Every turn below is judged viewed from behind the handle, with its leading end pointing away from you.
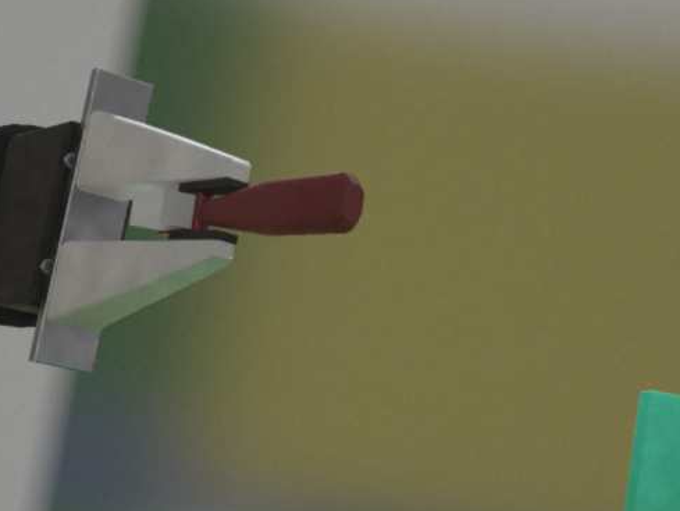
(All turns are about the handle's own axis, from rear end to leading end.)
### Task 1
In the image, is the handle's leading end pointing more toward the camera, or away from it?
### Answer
toward
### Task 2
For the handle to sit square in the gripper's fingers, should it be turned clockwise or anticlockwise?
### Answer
anticlockwise
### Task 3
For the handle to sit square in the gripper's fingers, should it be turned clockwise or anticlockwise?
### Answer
anticlockwise
